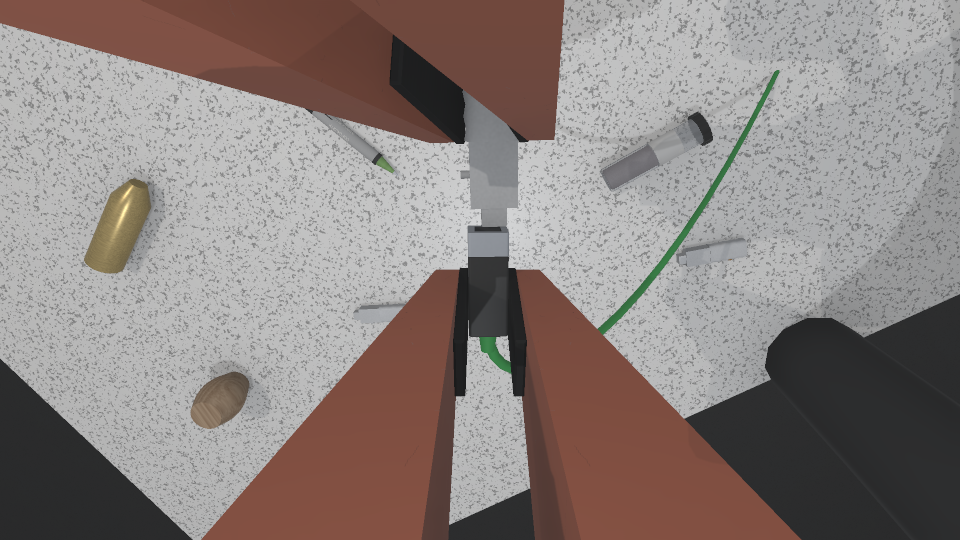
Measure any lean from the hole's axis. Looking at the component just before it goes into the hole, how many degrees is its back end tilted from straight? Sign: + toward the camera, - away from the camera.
+6°
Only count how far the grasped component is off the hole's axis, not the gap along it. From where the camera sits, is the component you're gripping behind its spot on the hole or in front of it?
Behind
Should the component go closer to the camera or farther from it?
Closer
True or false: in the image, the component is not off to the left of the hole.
True
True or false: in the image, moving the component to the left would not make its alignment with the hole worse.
True
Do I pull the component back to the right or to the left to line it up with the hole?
left
